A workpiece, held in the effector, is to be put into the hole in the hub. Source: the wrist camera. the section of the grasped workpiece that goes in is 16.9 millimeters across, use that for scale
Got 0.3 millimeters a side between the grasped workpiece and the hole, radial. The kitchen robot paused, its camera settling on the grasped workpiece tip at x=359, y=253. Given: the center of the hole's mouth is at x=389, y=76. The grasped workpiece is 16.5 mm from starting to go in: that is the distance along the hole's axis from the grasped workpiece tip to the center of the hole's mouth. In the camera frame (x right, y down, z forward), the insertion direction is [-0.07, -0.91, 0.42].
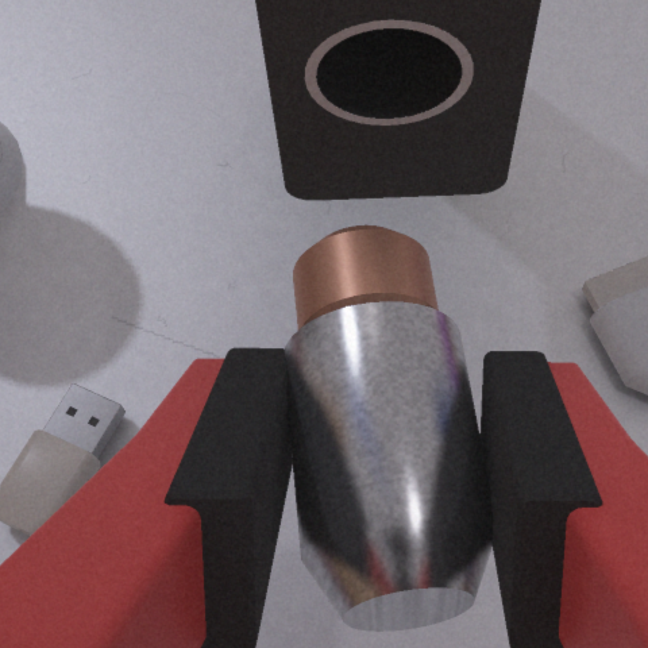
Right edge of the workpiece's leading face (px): x=406, y=248
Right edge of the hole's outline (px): x=462, y=72
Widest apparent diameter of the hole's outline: 146 px
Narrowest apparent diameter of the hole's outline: 90 px
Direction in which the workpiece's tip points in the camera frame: [-0.15, -0.84, 0.52]
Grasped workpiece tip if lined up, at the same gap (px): x=397, y=194
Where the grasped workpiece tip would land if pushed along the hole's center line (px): x=354, y=142
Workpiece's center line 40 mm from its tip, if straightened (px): x=374, y=577
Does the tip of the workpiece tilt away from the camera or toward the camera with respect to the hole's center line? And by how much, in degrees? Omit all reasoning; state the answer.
Away, 7°
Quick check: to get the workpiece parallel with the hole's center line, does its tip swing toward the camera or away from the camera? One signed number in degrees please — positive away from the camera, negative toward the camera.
-7
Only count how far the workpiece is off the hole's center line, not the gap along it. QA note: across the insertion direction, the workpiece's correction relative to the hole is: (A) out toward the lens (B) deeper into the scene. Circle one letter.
A
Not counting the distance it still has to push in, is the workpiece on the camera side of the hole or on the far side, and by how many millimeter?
On the far side, 13.6 mm.
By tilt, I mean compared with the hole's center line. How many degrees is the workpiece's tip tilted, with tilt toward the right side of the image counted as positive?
-4°
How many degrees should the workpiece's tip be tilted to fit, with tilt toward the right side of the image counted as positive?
4°
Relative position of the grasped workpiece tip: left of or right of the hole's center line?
Left
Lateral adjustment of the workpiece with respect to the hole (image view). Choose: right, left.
Right
